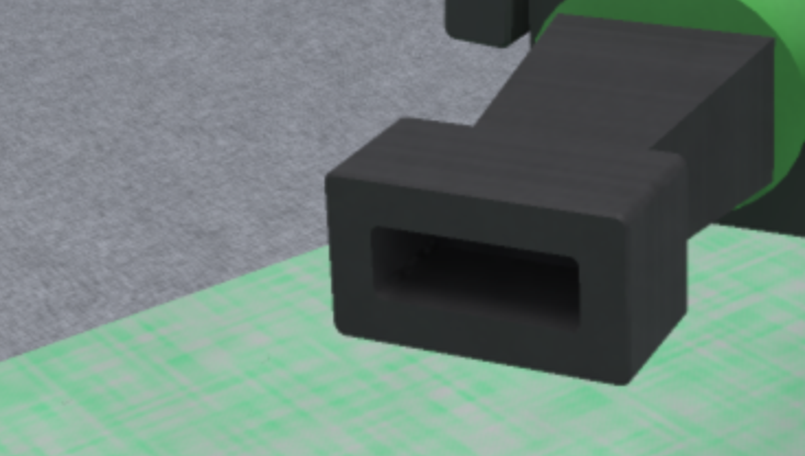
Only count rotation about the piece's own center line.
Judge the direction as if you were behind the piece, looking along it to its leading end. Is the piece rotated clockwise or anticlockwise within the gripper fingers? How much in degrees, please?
3° clockwise
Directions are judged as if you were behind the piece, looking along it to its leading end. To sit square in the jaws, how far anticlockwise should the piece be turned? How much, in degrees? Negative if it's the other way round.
3
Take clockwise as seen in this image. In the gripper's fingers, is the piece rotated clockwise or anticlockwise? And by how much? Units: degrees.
3° anticlockwise
